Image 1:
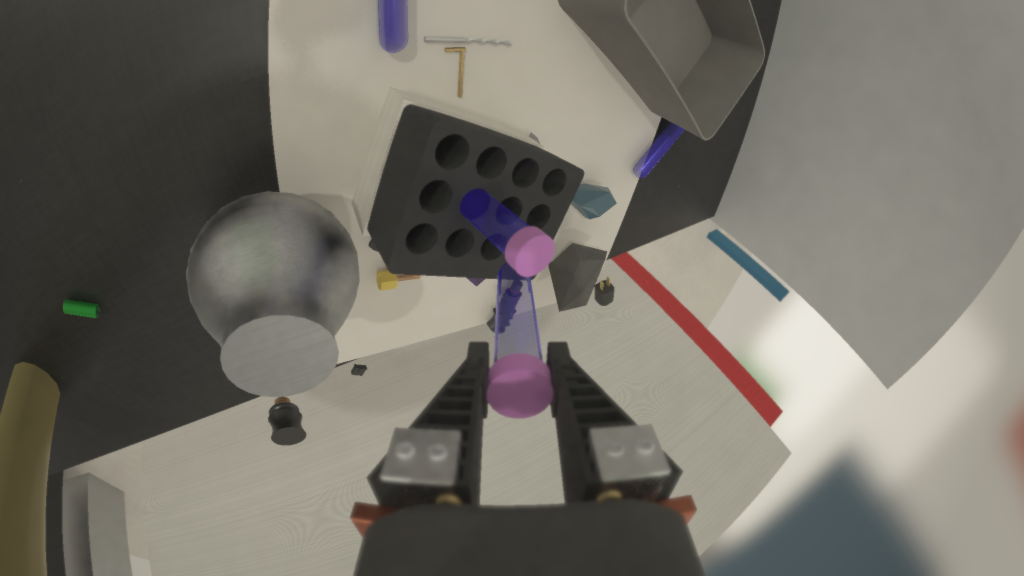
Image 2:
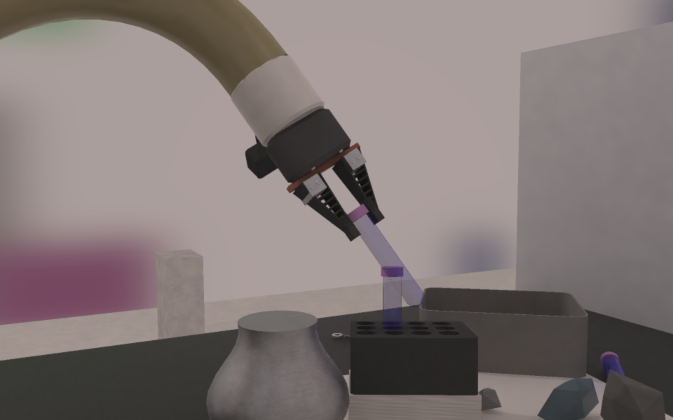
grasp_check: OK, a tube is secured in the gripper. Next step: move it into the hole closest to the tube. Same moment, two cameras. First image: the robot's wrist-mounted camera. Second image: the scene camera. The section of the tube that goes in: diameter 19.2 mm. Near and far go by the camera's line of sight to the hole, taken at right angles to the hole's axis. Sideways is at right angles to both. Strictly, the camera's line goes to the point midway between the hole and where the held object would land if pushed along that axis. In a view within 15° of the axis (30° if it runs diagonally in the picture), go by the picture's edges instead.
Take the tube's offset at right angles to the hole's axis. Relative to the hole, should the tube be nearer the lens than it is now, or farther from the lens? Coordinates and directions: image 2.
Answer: Farther

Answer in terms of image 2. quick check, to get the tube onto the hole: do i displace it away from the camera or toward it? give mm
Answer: away from the camera, 1.6 mm

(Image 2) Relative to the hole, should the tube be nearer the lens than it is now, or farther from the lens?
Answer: Farther

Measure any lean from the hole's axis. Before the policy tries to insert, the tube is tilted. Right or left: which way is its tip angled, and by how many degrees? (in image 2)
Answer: Right, 35 degrees

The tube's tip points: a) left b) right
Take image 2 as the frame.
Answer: b

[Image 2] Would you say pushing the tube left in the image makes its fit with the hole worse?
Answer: Yes

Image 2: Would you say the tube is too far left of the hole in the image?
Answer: Yes
